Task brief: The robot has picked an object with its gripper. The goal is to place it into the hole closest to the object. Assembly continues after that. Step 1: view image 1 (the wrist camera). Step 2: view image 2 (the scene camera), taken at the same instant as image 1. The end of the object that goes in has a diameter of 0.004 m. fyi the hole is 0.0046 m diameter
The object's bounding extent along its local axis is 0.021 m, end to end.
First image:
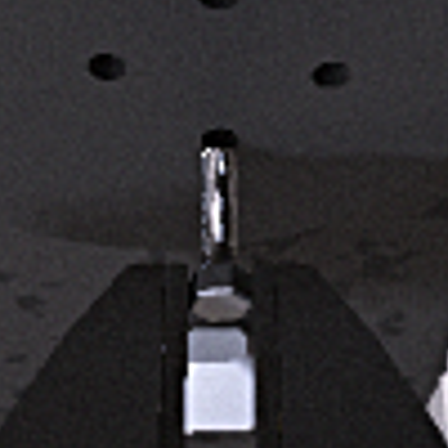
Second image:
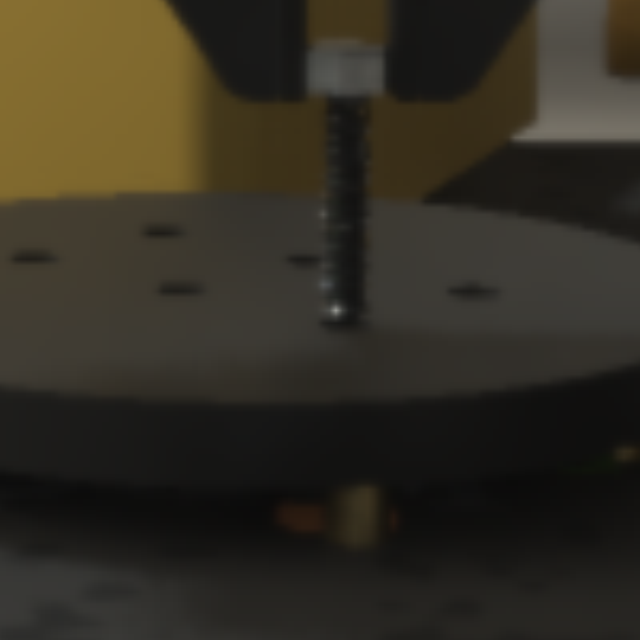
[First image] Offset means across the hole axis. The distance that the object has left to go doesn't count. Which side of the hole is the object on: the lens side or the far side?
the far side
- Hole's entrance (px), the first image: (220, 140)
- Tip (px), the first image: (218, 156)
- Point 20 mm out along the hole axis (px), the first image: (219, 284)
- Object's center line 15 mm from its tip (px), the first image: (220, 259)
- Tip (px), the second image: (346, 311)
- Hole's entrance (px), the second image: (346, 324)
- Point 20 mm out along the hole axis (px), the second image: (346, 78)
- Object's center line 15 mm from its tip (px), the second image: (347, 125)
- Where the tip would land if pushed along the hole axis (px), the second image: (346, 328)
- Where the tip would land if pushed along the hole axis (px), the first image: (218, 147)
